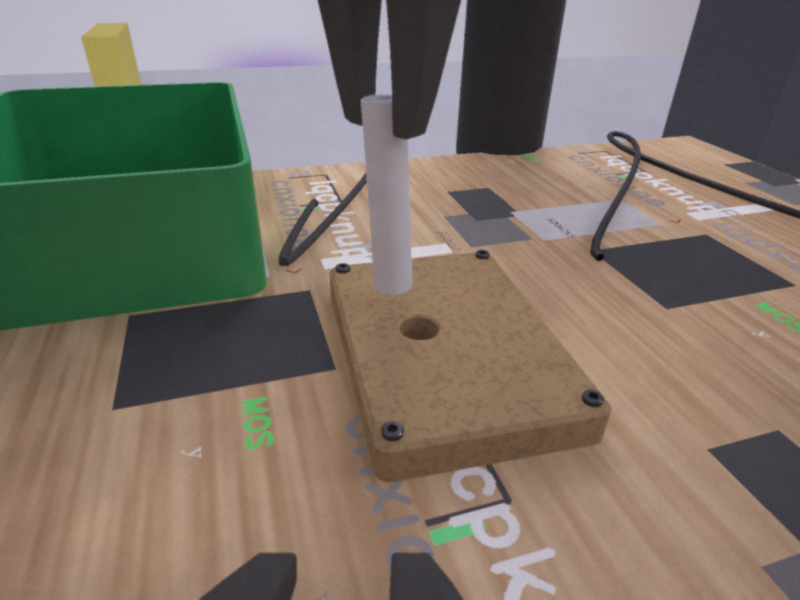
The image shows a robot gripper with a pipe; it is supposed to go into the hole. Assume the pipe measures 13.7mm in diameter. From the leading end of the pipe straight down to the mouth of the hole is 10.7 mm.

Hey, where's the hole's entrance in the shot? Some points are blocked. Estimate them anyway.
(419, 326)

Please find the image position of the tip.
(393, 285)

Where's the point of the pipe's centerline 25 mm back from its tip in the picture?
(390, 219)

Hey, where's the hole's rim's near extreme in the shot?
(419, 338)

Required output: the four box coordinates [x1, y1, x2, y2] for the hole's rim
[399, 315, 438, 338]

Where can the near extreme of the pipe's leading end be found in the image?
(392, 294)

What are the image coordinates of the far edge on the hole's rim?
(419, 315)

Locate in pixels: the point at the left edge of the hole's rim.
(399, 326)

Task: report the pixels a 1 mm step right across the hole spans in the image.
2.8

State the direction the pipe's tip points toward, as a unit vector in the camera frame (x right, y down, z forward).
[0.04, 0.86, 0.51]

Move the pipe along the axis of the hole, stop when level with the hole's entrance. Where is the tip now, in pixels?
(393, 310)

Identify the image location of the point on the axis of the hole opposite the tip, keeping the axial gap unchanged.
(420, 301)

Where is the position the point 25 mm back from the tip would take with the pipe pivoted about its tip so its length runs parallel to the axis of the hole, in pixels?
(394, 220)

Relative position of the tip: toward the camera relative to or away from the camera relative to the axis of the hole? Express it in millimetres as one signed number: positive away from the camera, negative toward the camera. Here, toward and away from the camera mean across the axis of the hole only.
+10.0

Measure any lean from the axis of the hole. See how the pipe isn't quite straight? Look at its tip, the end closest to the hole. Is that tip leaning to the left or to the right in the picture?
Right

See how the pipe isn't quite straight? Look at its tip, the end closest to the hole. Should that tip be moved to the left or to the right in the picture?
Left

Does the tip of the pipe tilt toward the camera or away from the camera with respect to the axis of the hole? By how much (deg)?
2° toward

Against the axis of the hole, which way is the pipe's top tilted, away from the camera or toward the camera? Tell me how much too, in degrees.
2° away

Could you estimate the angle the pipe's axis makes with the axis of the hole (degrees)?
4
